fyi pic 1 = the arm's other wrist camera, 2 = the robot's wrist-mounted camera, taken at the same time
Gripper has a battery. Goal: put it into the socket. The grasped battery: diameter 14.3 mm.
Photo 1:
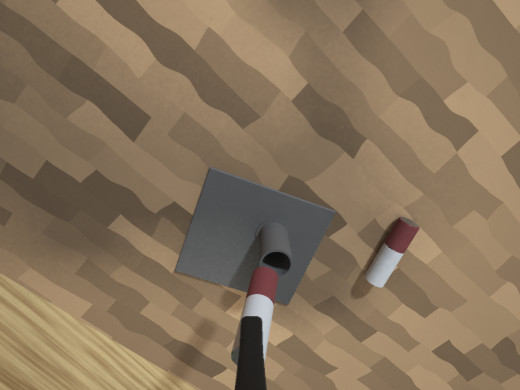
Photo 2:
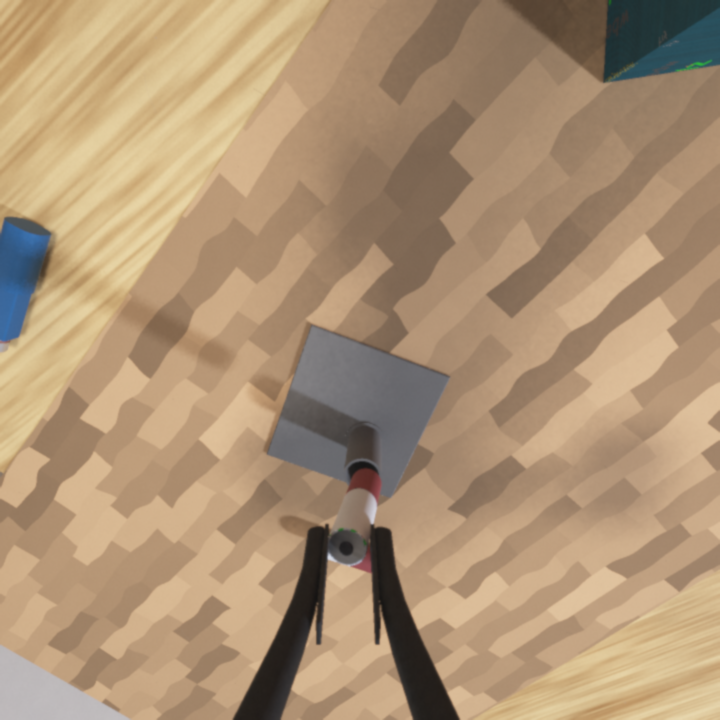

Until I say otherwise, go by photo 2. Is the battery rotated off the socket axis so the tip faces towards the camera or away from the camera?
away
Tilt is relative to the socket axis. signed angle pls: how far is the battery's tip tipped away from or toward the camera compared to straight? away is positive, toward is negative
+10°
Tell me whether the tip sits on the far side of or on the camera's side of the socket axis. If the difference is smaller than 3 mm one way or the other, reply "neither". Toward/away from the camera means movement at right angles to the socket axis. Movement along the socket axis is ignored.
camera's side
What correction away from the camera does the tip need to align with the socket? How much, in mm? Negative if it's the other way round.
6.9
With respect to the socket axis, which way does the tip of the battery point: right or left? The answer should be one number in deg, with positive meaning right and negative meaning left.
7
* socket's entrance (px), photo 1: (276, 264)
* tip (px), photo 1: (265, 276)
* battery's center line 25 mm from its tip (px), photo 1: (257, 312)
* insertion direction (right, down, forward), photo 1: [-0.01, -0.38, 0.93]
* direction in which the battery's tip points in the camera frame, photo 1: [0.16, -0.47, 0.87]
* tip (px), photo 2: (366, 482)
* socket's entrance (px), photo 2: (362, 475)
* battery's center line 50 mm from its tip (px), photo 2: (346, 547)
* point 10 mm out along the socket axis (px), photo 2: (361, 487)
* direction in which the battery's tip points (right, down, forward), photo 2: [0.16, -0.15, 0.98]
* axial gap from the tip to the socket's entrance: 15.6 mm
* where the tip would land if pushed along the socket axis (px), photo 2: (367, 463)
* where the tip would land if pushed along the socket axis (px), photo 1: (264, 260)
